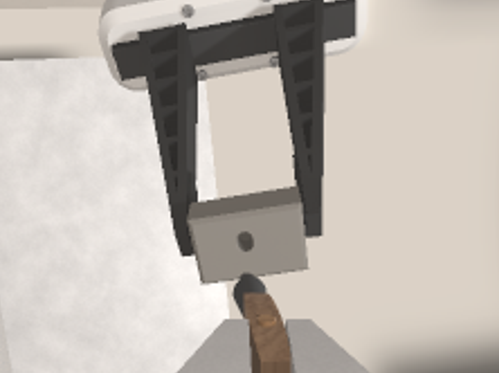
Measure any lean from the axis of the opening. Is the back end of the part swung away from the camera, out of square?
No

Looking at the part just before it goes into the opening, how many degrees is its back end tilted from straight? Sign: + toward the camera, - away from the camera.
+6°

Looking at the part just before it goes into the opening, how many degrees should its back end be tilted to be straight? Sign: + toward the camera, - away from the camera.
-6°

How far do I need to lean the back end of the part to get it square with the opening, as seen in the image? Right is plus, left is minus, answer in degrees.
-6°

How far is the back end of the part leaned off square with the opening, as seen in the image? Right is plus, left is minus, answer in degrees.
6°

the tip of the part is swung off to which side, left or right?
left

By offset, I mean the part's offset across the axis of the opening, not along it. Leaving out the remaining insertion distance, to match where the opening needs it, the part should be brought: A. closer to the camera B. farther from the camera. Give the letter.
A

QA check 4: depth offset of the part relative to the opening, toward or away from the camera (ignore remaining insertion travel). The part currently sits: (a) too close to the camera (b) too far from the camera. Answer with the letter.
b

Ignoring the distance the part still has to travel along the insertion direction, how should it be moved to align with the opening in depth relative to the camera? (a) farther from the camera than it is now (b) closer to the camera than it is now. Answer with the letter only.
b
